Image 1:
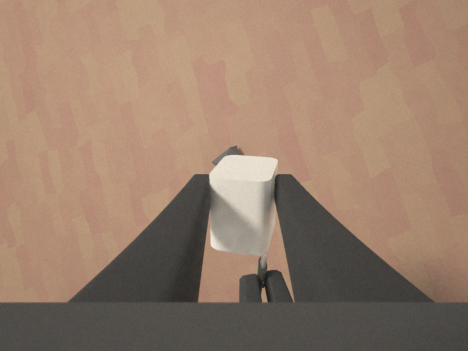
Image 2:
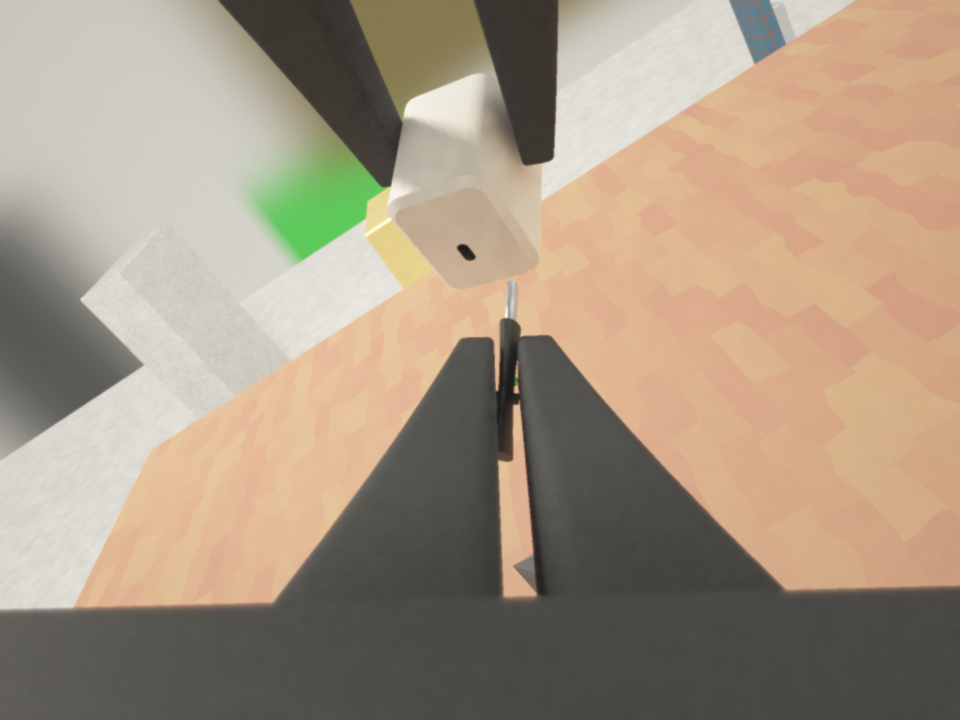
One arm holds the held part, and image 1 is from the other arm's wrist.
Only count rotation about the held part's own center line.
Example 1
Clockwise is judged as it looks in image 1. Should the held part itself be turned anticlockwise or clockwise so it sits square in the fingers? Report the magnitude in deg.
Anticlockwise, 10°
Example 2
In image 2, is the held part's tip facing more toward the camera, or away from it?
Away
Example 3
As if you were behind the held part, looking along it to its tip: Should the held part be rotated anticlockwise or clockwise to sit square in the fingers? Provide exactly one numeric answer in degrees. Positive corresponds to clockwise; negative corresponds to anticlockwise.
10
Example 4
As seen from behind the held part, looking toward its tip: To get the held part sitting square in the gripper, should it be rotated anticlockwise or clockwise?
Clockwise
